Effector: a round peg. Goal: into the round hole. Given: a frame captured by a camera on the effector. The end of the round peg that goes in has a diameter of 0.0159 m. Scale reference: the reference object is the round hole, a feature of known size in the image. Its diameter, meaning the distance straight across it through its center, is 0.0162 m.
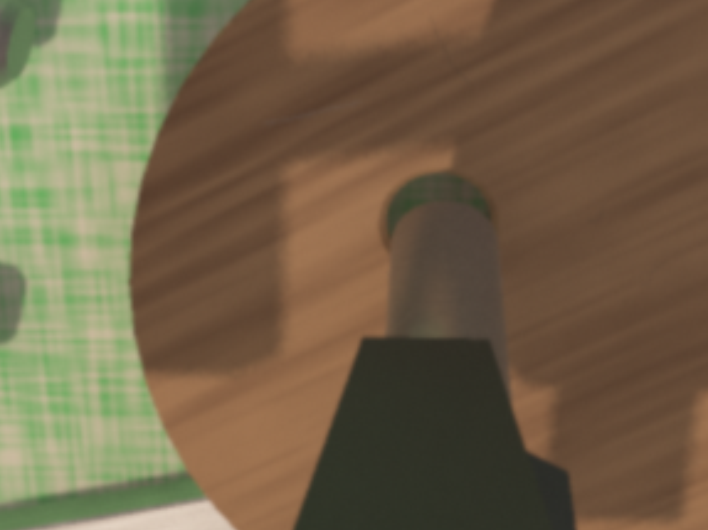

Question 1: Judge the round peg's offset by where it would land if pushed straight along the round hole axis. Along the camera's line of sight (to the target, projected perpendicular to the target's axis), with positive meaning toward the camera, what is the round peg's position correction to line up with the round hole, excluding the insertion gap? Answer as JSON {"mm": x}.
{"mm": 0.9}

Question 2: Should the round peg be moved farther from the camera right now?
No

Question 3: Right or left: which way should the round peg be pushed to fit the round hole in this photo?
It should be pushed to the left.

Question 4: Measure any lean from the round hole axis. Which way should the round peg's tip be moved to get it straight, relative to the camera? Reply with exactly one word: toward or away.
away

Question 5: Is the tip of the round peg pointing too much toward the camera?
Yes
